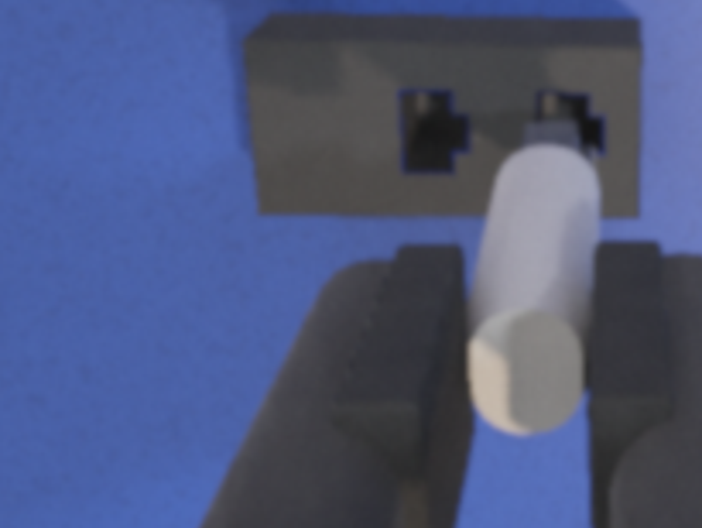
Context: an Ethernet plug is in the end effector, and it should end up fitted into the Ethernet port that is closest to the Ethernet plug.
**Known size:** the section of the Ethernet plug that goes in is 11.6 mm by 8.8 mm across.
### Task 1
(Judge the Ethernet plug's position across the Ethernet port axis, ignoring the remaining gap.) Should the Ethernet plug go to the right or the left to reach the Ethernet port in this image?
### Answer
The right

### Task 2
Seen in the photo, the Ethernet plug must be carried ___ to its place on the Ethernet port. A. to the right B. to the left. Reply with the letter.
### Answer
A

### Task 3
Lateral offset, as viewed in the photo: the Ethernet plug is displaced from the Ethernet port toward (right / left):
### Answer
Left
